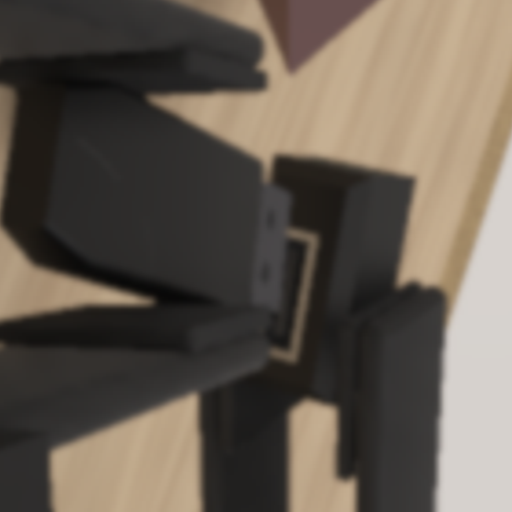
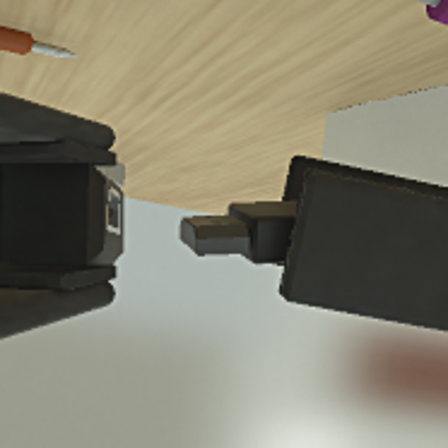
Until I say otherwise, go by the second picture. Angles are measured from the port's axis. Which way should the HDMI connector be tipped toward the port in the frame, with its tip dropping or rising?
rising
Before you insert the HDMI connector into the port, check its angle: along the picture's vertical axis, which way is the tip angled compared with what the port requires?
Down
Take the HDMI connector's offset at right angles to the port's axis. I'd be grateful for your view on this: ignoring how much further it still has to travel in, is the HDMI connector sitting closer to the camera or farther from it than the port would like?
farther
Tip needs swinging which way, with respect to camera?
Away from the camera.
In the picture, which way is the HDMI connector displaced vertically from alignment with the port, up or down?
Down
